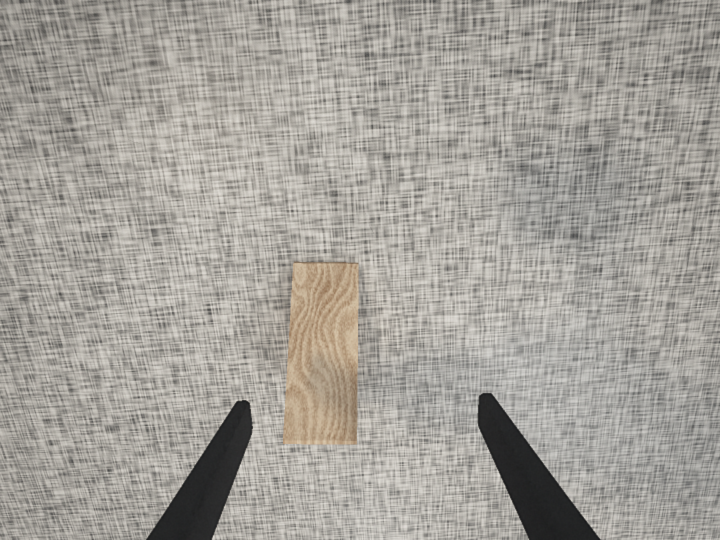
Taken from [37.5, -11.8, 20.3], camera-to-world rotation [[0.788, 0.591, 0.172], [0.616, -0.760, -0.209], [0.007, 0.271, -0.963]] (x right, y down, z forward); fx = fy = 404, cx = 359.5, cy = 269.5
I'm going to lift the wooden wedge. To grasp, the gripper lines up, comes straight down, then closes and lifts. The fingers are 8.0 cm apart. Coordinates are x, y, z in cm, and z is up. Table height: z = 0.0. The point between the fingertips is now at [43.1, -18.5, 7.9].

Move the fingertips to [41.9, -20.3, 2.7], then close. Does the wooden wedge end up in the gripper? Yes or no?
Yes

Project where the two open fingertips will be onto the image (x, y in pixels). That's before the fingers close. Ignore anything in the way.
[238, 361] and [404, 356]
